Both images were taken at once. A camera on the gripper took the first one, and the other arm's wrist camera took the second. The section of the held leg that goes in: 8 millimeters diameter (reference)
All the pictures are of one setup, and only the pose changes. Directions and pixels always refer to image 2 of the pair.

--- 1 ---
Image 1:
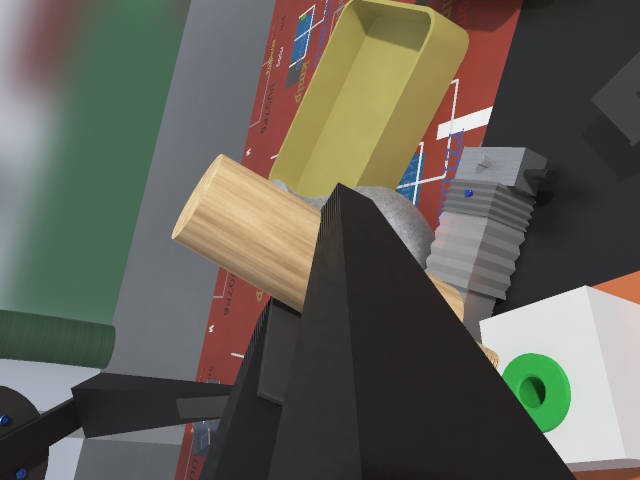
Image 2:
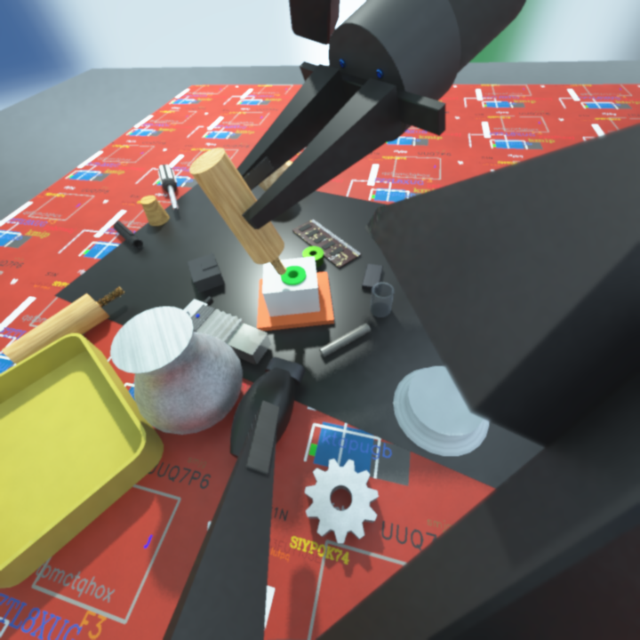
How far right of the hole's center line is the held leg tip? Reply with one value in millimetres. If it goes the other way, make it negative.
-8.3

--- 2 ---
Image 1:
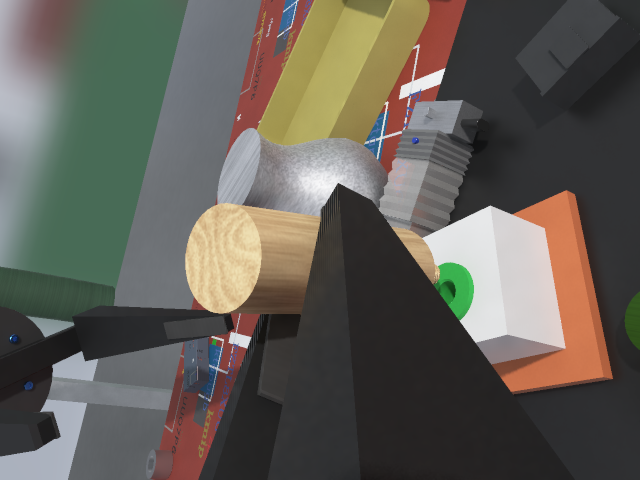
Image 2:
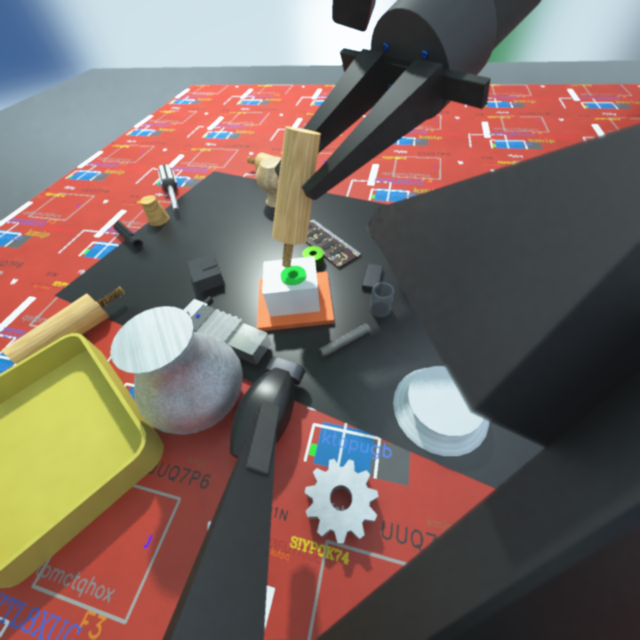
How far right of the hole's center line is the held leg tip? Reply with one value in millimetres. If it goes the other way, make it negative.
-4.3
